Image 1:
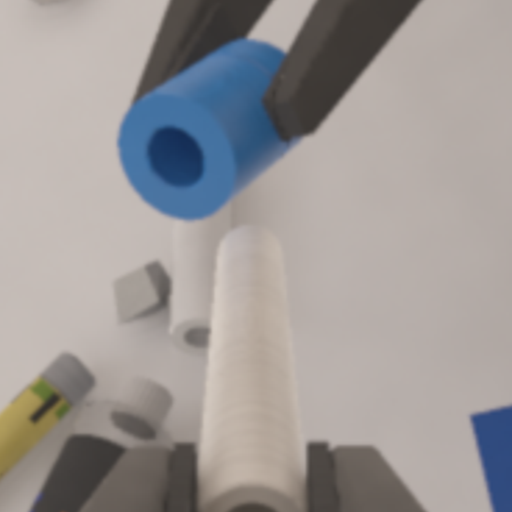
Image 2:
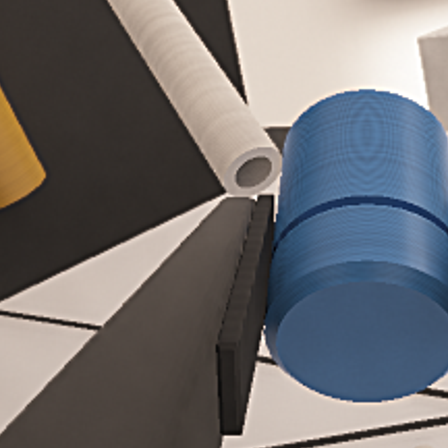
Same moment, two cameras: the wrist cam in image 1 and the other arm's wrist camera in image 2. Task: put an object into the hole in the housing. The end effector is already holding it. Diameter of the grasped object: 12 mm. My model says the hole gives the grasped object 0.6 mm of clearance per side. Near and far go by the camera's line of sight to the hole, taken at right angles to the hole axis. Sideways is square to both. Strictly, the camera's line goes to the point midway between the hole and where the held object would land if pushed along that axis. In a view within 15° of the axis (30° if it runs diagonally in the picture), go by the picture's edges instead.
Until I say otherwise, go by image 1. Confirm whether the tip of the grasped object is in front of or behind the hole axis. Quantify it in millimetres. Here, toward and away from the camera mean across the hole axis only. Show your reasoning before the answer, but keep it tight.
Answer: Image 1: leading end at [250, 256], hole at [174, 158]
Image 2: leading end at [253, 172], hole at [367, 157]
Let g be the gap along the axis, d the offset away from image 1's camera, and s the offset downward in image 1
s ≈ 23.7 mm
In image 1 it looks -0.6 mm out along the axis: 0.62 g + 0.78 d - 0.06 s = -0.6
In image 2 it looks -2.7 mm out along the axis: 0.63 g - 0.37 d - 0.68 s = -2.7
Solving: g = 14.9 mm, d = -10.8 mm
So: in front, 10.8 mm

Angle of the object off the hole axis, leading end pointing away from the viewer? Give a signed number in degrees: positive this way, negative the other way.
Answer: 29

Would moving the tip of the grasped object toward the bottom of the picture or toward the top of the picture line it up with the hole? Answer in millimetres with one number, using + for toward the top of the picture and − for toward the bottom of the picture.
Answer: 23.7

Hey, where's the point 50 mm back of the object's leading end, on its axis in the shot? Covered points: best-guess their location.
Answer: [250, 339]

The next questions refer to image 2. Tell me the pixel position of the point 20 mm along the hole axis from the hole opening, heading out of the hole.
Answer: [367, 86]

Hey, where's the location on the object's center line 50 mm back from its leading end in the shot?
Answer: [156, 25]

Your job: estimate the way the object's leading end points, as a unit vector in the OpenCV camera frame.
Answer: [0.50, 0.58, -0.65]

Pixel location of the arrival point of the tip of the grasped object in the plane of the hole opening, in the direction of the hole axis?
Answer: [245, 229]

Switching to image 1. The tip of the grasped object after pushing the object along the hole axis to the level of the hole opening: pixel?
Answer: [285, 224]
